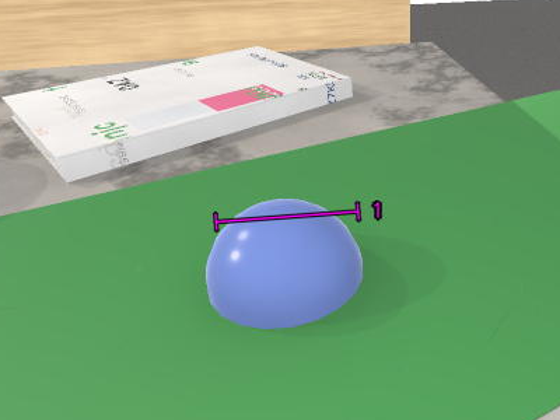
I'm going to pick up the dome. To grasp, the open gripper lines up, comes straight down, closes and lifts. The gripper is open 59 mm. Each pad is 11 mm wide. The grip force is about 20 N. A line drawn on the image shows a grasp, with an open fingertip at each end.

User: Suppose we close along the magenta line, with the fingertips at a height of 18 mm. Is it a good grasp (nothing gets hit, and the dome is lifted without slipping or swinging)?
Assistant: No
